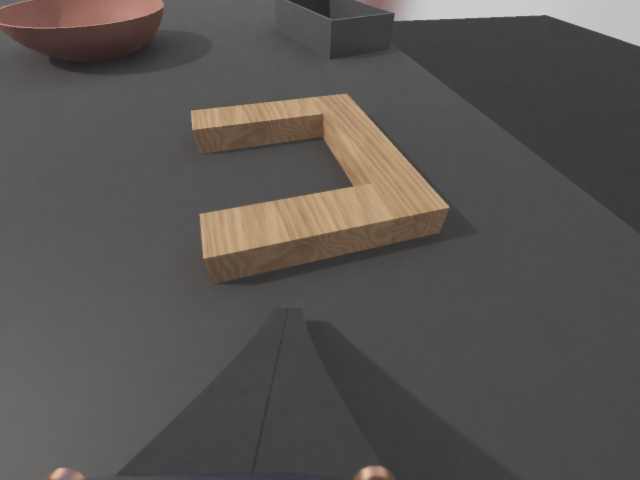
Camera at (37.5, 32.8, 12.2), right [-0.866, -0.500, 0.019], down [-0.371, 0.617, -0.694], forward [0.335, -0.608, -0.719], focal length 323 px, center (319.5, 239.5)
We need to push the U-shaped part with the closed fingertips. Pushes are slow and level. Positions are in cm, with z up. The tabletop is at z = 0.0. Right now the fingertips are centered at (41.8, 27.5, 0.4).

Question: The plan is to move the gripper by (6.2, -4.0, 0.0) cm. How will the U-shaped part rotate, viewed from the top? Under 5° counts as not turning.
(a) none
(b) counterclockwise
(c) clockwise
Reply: c

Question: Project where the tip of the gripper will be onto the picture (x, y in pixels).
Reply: (234, 212)
